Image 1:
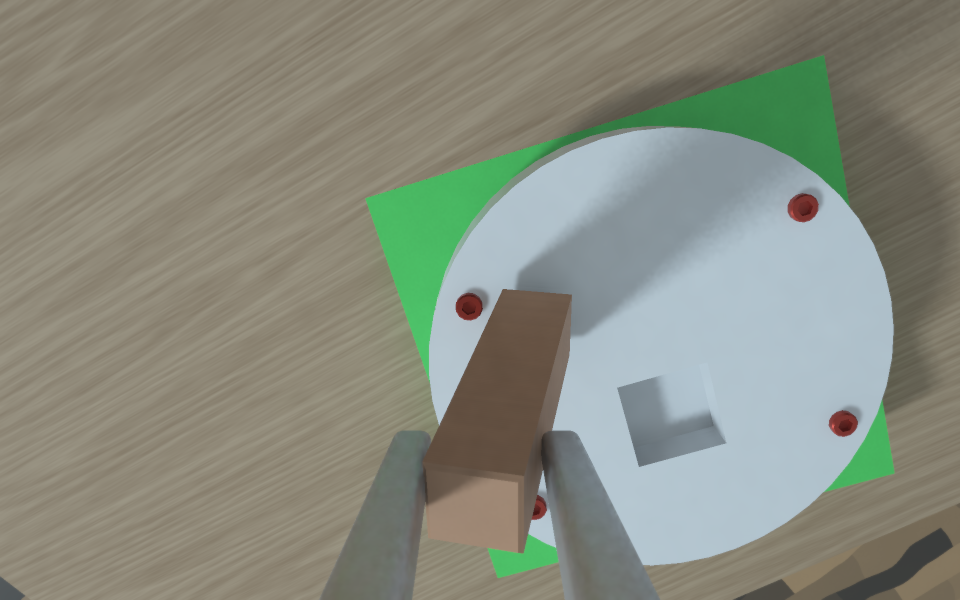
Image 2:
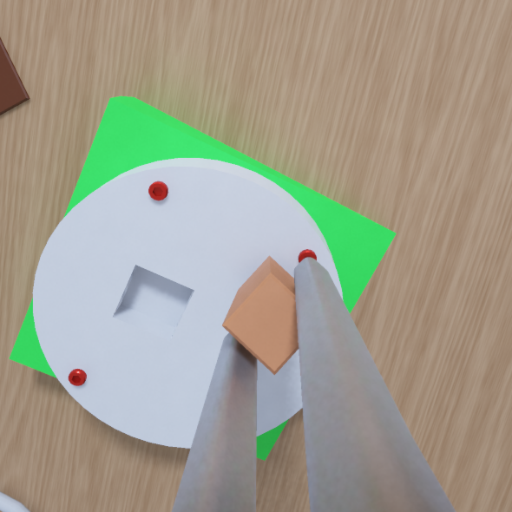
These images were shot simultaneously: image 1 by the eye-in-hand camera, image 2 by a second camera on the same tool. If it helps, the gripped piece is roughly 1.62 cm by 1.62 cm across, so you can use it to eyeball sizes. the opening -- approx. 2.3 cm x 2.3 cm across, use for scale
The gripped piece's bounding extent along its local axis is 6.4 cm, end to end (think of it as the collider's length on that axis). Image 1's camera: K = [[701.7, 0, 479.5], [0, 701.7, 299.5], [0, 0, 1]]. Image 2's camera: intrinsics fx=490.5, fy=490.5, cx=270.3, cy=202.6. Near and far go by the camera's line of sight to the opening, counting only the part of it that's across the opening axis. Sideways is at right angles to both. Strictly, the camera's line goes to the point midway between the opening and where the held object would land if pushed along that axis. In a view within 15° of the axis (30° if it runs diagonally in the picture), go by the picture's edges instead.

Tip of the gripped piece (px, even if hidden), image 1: (537, 320)
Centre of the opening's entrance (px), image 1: (672, 415)
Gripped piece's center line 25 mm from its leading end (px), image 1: (517, 377)
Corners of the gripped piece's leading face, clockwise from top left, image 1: (506, 290), (568, 295), (566, 350), (507, 344)
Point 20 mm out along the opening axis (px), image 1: (695, 453)
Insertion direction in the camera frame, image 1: [0.00, -0.26, 0.96]
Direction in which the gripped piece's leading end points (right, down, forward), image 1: [0.23, -0.45, 0.87]
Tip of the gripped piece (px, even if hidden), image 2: (270, 287)
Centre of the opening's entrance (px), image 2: (153, 303)
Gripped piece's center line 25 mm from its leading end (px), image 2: (271, 298)
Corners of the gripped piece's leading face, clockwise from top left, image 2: (269, 258), (299, 286), (271, 317), (241, 288)
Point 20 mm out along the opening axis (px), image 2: (139, 332)
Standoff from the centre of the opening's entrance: 3 mm
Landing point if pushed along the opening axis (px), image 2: (270, 283)
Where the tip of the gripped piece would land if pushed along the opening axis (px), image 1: (536, 316)
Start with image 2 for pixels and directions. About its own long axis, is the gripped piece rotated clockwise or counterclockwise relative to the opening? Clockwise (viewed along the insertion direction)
Clockwise
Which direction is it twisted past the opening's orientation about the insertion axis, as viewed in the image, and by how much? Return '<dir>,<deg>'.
clockwise,17
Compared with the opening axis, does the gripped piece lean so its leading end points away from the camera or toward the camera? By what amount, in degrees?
17 degrees away
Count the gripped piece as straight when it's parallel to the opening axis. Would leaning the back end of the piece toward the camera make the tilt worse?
Yes
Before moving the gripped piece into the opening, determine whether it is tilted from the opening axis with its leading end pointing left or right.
Right
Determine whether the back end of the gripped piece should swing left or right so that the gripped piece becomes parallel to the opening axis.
Right
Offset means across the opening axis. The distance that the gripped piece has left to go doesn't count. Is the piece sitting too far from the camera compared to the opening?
No
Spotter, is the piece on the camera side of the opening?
Yes
